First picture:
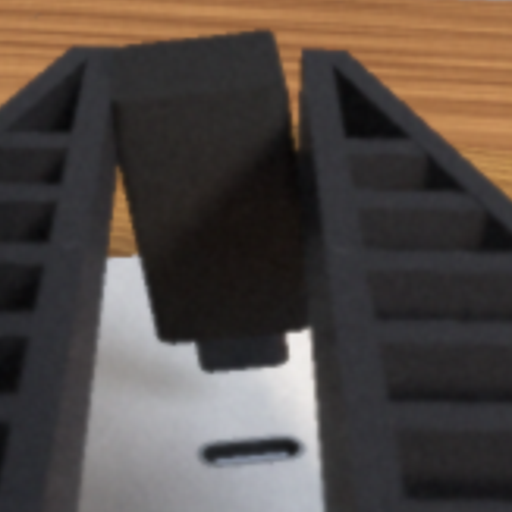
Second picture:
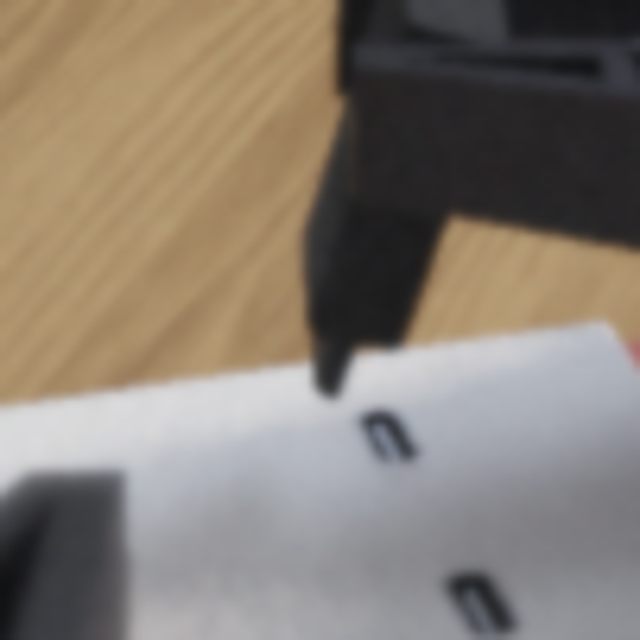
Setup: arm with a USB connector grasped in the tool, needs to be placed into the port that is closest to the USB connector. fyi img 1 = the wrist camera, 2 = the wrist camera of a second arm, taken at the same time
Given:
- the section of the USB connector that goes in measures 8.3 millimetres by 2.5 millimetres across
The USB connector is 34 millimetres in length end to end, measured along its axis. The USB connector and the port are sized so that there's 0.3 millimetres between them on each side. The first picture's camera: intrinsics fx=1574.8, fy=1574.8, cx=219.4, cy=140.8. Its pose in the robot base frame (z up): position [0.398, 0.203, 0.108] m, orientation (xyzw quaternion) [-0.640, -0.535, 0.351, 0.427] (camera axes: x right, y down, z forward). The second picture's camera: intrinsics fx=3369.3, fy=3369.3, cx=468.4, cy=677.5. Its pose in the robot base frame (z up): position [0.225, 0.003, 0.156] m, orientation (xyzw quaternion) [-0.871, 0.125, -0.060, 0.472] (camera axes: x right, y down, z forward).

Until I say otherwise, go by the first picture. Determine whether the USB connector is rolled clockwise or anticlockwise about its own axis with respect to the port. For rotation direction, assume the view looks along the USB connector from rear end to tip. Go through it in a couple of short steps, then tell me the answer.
Across its tip, its midline runs from [199, 365] to [289, 357]
Matched to the port, that would run from [200, 371] to [288, 350]
So it's rolled about 11° clockwise
Final answer: clockwise

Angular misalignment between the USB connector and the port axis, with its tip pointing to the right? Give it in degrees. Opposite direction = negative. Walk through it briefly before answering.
Tip at [244, 361]
30 mm back along its center line: [200, 106]
If it were straight, that would be at [249, 49]
The difference has a component of 46.0 px to the left
At about 12.35 px/mm, that's 46.0 / 12.35 = 3.7 mm
Its rear end leans asin(3.7 / 30) = 7° that way, so its tip points to the right
Final answer: +7

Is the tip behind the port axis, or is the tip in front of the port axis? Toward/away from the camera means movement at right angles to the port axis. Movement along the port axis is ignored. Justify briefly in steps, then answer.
The first picture: tip at [244, 361], port at [251, 451]
The second picture: tip at [325, 371], port at [388, 436]
Let g be the gap along the axis, d the offset away from the first picture's camera, and s the offset to the right in the first picture
s ≈ -0.8 mm
In the first picture it looks 8.0 mm out along the axis: 0.83 g + 0.56 d = 8.0
In the second picture it looks -4.7 mm across the axis (right is positive): -1.0 d - 0.03 s = -4.7
Solving: g = 6.5 mm, d = 4.7 mm
Final answer: behind

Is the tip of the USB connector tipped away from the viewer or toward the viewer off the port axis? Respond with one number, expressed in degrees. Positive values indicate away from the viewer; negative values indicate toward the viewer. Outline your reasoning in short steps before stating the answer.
If it were straight, the USB connector would be seen about 59° from end-on
It's seen about 42° from end-on
Its rear end leans 59 - 42 = 17° toward the viewer, so its tip points away from the viewer
Final answer: +17

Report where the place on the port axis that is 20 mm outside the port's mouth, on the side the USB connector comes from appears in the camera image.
[255, 251]

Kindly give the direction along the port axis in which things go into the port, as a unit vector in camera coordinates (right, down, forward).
[-0.01, 0.92, 0.39]

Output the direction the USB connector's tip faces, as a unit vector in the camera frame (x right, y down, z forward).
[0.12, 0.76, 0.64]

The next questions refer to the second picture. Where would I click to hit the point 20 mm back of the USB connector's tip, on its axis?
[397, 155]

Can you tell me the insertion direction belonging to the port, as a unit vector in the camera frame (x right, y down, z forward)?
[0.01, 0.84, 0.55]

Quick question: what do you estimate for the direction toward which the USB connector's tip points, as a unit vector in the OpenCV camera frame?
[-0.29, 0.74, 0.61]

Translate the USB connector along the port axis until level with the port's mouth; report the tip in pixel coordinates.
[328, 444]

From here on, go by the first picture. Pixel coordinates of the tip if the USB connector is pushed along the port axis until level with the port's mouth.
[243, 421]

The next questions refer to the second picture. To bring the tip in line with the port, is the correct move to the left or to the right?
right

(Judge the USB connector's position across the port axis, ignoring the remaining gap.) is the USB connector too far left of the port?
yes
